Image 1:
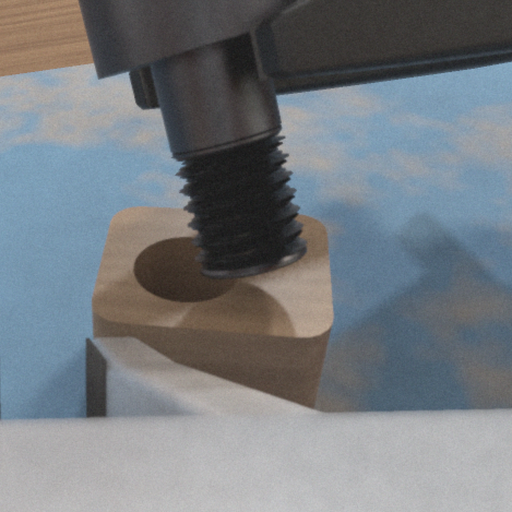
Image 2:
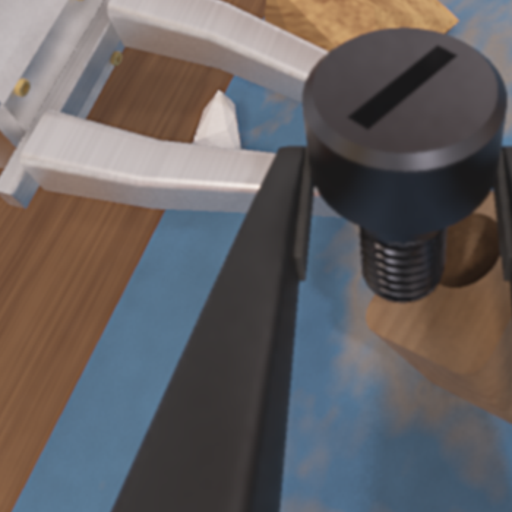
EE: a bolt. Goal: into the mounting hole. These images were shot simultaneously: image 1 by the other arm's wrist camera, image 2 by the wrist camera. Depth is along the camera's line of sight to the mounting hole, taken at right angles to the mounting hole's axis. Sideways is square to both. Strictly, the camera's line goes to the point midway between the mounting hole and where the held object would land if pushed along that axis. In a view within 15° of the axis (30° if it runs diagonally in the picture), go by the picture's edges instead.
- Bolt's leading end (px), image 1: [253, 263]
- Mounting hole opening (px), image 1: [186, 268]
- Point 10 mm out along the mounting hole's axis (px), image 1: [188, 227]
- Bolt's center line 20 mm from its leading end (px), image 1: [229, 156]
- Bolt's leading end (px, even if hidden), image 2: [402, 268]
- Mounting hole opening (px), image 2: [464, 249]
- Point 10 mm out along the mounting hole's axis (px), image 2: [445, 227]
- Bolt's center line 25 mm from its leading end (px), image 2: [403, 202]
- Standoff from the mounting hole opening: 7.7 mm
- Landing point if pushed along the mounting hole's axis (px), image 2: [418, 284]
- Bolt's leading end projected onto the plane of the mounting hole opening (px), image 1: [249, 295]
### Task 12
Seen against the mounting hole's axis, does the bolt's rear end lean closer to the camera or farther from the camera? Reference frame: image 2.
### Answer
Closer
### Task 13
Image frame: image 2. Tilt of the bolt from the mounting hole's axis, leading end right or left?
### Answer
Left
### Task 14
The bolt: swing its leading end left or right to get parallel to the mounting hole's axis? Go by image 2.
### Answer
Right
